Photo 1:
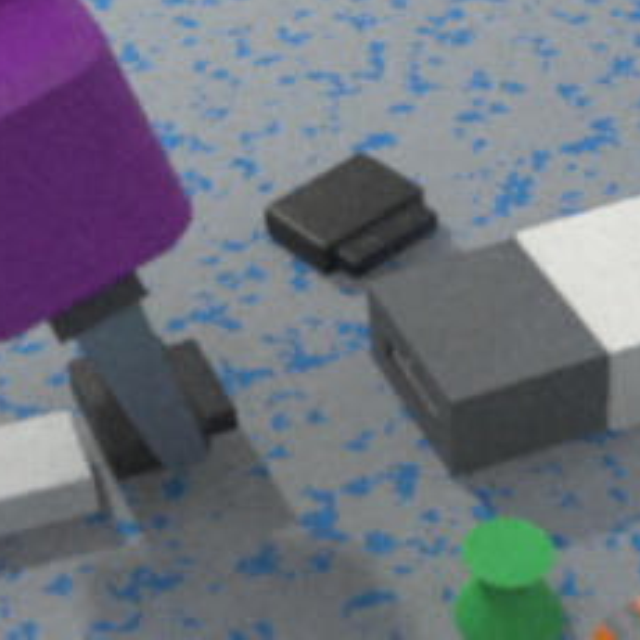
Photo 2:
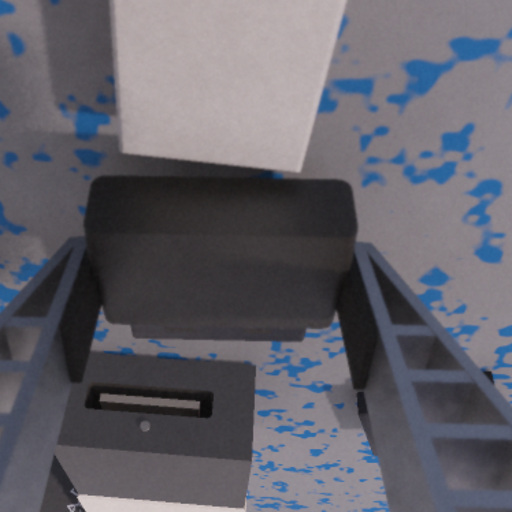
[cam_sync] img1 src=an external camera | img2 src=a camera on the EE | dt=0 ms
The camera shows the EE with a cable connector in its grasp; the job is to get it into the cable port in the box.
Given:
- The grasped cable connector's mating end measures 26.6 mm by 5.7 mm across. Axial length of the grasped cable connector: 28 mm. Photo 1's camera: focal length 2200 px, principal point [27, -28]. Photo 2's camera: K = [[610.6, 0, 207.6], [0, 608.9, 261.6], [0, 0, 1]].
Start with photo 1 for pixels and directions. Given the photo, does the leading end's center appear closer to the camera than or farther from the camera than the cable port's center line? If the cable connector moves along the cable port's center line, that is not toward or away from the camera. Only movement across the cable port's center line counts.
Farther
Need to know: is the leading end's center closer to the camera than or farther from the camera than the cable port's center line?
Farther
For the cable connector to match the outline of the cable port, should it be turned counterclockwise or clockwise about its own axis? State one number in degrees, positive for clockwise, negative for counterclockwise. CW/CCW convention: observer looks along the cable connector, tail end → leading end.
3.3
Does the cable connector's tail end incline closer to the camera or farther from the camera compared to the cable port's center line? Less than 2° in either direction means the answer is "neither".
neither
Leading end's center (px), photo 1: [216, 381]
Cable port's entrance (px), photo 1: [411, 384]
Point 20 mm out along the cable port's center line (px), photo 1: [323, 411]
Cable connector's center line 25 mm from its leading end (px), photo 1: [105, 415]
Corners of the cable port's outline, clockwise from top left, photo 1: [384, 334], [439, 415], [440, 437], [385, 356]
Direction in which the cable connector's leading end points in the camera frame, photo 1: [0.95, -0.25, 0.18]
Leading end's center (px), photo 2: [218, 325]
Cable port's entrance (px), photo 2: [149, 399]
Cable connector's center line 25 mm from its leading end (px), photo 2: [220, 222]
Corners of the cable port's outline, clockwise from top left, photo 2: [89, 381], [214, 391], [211, 418], [83, 408]
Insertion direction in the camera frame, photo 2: [0.00, 0.59, 0.80]
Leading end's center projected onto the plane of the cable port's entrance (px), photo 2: [216, 419]
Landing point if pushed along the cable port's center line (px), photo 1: [382, 331]
